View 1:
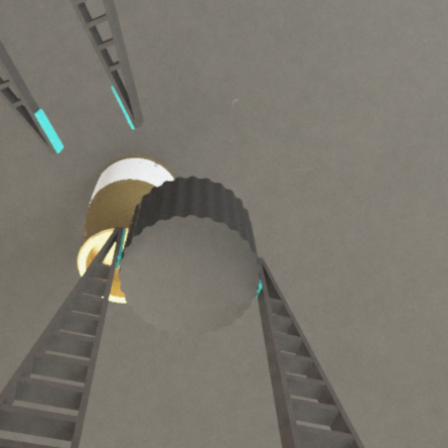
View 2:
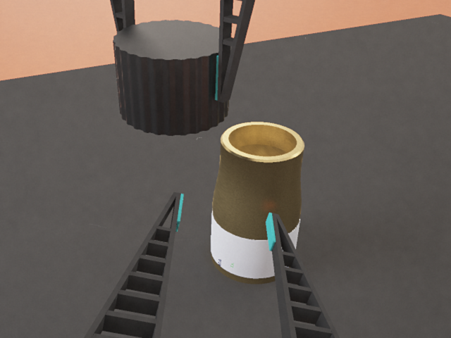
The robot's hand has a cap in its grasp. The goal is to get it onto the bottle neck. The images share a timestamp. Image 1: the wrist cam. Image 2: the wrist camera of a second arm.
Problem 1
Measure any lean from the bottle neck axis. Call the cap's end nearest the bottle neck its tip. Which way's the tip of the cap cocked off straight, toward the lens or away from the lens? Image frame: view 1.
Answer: Away

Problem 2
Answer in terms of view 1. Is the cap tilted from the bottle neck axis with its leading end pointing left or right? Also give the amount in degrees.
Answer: 1.0 degrees right

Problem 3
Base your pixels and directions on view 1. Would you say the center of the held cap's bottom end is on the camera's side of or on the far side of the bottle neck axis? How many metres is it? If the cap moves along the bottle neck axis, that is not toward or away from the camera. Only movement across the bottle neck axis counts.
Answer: 0.034 m to the camera's side

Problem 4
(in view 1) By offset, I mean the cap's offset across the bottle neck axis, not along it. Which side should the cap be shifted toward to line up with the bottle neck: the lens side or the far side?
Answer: the far side

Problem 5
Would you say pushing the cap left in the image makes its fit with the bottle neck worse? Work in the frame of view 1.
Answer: No

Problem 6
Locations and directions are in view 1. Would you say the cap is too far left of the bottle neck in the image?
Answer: No
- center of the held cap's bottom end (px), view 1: [190, 232]
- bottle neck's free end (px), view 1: [122, 268]
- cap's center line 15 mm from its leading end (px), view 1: [189, 254]
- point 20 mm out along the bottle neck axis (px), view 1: [116, 298]
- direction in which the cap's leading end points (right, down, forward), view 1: [0.02, -0.43, 0.90]
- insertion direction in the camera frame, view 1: [0.01, -0.48, 0.88]
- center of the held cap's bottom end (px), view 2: [174, 108]
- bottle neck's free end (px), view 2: [262, 139]
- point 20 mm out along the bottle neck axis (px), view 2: [266, 98]
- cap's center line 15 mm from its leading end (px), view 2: [173, 73]
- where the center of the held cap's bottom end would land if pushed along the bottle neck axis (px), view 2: [175, 155]
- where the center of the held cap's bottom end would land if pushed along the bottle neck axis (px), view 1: [190, 203]

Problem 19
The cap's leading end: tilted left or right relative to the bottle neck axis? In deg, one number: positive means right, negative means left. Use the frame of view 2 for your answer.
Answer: 0.4

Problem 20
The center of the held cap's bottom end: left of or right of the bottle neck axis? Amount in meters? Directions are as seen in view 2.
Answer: 0.038 m left
